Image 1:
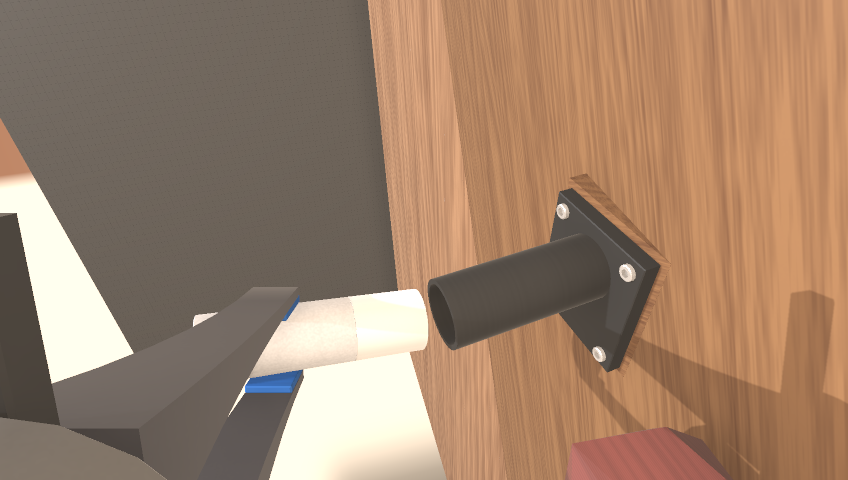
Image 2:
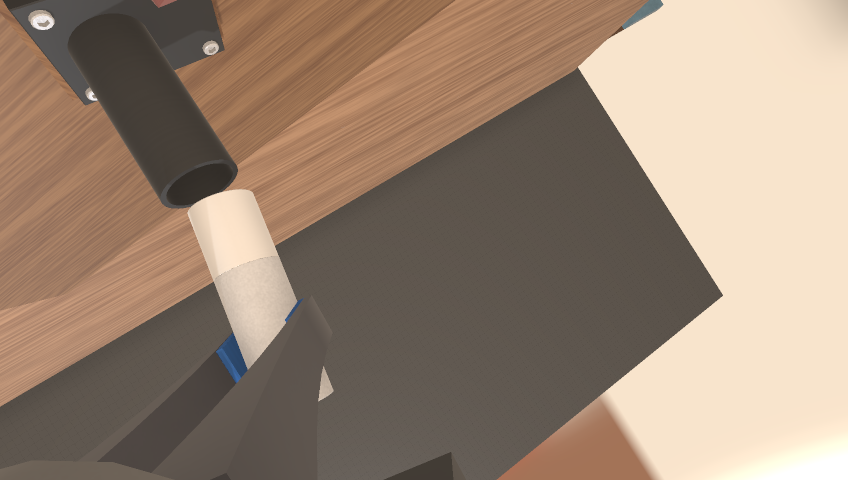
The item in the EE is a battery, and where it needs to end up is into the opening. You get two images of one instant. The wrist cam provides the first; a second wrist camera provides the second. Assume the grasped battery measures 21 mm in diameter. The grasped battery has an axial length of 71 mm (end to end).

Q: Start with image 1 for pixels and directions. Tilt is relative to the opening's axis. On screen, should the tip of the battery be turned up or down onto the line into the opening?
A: up
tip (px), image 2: [221, 203]
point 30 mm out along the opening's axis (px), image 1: [357, 342]
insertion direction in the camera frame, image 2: [-0.57, -0.81, 0.14]
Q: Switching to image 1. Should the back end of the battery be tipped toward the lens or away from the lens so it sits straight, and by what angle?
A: Away from the lens, 5°
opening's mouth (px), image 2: [200, 184]
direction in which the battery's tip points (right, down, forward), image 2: [-0.41, -0.91, 0.12]
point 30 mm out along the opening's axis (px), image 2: [249, 261]
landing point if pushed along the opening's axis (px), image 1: [438, 312]
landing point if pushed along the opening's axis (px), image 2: [209, 185]
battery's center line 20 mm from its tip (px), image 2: [243, 259]
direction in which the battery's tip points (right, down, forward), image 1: [0.94, -0.08, 0.33]
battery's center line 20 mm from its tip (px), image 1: [361, 327]
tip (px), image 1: [418, 318]
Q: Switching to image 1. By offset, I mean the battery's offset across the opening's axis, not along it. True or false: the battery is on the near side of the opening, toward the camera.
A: False
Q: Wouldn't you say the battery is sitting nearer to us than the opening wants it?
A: No
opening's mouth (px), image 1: [441, 314]
